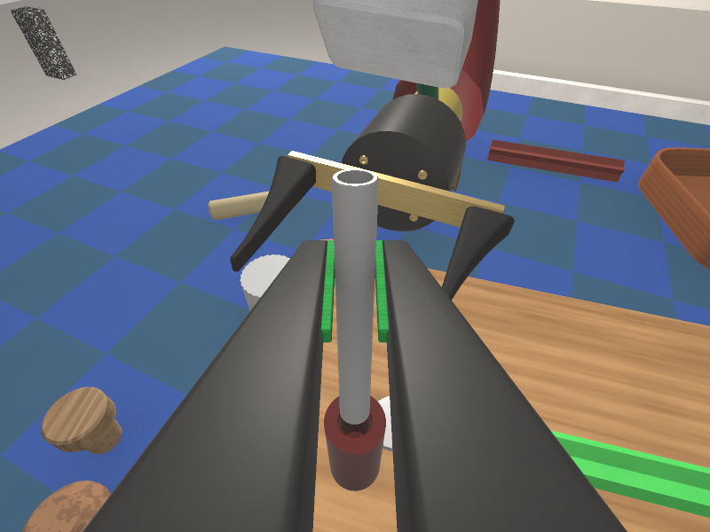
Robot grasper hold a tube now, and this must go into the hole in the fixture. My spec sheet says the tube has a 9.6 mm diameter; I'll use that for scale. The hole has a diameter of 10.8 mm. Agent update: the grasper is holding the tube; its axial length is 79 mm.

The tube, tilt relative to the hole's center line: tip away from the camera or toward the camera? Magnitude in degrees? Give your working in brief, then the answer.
Tip at (354, 410)
50 mm back along its center line: (354, 288)
If it were straight, that would be at (354, 318)
The difference has a component of 32.6 px away from the camera
At about 3.32 px/mm, that's 32.6 / 3.32 = 9.8 mm
Its top leans asin(9.8 / 50) = 11° that way, so its tip points toward the camera
Answer: 11° toward

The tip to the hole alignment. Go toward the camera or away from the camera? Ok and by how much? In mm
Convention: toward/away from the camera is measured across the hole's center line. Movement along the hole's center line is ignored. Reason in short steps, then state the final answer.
Tip at (354, 410), hole at (355, 421)
Gap along the axis ≈ 8.2 mm
Pushed straight in, it lands at (354, 420)
Its miss has a component of 0.2 px away from the camera
Scale that way ≈ 2.97 px/mm
Offset = 0.2 / 2.97 = 0.1 mm
Answer: 0.1 mm toward

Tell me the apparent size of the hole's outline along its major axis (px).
32

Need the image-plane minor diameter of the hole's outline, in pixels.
32

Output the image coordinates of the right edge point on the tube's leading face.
(369, 410)

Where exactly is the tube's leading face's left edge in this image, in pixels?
(339, 410)

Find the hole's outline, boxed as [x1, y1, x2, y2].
[339, 405, 370, 437]
